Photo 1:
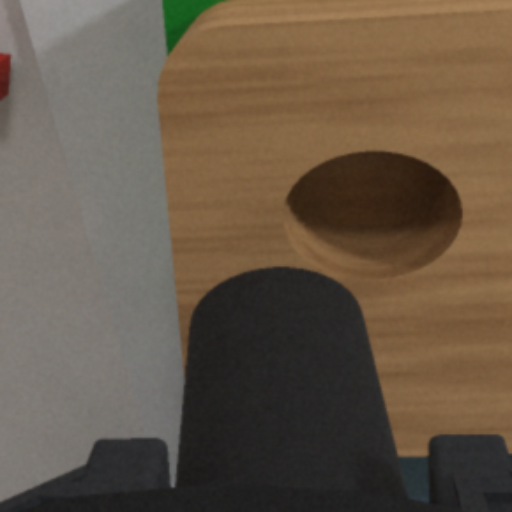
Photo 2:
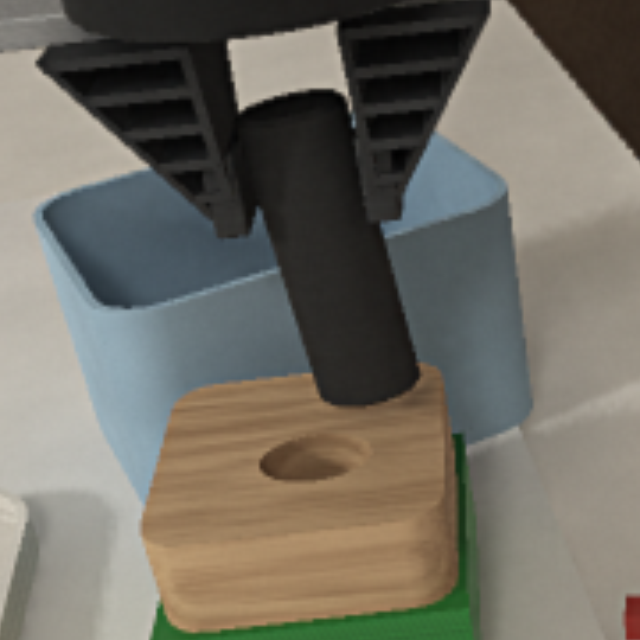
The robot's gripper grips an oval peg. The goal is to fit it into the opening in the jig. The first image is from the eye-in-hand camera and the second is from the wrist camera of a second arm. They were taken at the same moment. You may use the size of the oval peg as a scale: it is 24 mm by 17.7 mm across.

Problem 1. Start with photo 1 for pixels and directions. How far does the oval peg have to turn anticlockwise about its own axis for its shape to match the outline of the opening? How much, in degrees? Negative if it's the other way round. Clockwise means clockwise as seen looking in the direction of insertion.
1

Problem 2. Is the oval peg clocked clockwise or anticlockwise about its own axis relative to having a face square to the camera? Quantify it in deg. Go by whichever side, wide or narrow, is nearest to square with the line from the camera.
1° clockwise

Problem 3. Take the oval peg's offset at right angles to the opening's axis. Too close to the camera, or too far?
Too far.

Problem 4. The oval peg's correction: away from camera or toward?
Toward the camera.

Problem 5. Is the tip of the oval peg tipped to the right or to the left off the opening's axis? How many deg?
5° left

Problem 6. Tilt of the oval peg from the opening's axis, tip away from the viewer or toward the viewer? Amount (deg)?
1° toward
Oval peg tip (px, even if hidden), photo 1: (276, 322)
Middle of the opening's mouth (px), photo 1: (371, 216)
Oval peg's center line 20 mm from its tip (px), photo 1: (282, 400)
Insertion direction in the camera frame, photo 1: [0.05, -0.24, 0.97]
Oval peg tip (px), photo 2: (371, 389)
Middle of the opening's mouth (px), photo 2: (315, 457)
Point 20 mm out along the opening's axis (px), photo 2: (299, 382)
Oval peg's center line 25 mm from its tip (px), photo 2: (343, 292)
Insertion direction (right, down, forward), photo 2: [0.10, 0.81, 0.58]
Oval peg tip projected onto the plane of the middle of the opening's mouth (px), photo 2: (378, 424)
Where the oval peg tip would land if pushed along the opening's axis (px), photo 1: (280, 292)

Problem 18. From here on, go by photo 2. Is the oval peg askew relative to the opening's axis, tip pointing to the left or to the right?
Right

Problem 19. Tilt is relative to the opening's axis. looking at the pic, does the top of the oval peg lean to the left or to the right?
left

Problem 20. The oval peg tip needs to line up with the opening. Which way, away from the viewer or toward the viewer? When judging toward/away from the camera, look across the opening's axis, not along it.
Toward

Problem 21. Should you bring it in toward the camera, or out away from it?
In toward the camera
